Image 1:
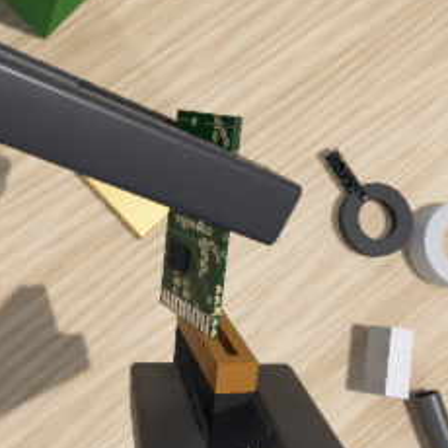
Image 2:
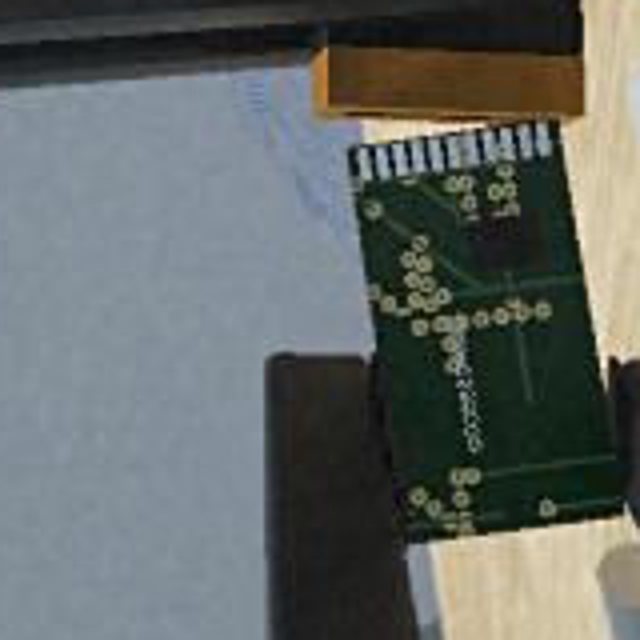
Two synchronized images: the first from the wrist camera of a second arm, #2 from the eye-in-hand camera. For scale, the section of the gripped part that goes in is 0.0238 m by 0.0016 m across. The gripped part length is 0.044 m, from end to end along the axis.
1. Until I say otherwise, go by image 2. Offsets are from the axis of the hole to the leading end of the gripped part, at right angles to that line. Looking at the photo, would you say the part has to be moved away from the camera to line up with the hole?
Yes

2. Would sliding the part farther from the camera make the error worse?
No

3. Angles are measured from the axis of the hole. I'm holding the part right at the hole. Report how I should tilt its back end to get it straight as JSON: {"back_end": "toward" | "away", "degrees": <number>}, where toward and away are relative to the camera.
{"back_end": "toward", "degrees": 7}

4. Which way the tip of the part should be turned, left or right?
It should be turned to the right.

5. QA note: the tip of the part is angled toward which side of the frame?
Left

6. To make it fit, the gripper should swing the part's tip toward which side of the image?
Right
